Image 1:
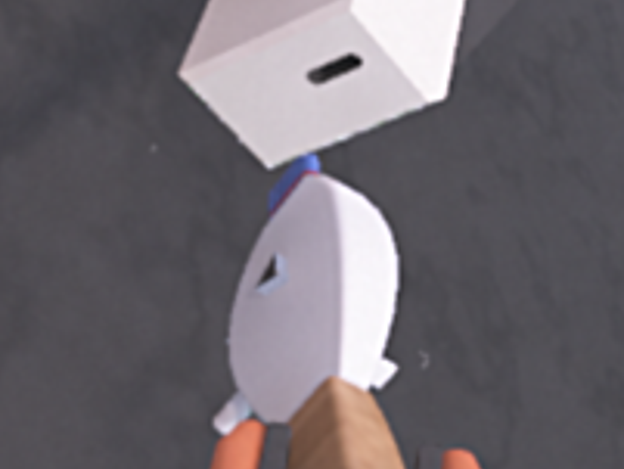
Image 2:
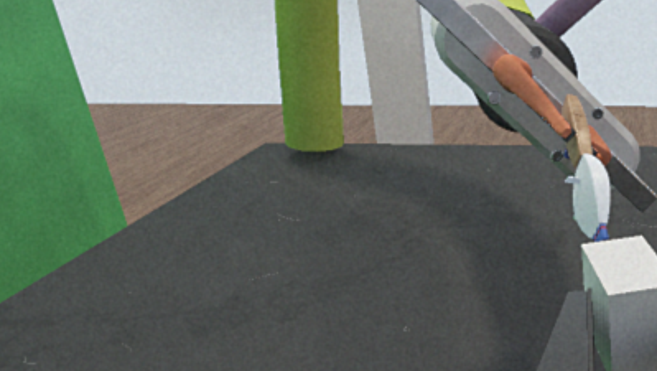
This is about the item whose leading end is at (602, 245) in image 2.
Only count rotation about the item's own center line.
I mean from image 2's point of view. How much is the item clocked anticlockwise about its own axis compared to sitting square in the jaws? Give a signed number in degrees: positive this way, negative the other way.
+29
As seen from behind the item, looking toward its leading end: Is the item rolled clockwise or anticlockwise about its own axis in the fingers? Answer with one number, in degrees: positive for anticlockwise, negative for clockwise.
-29
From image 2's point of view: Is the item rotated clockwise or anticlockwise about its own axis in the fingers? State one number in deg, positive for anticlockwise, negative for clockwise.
+29
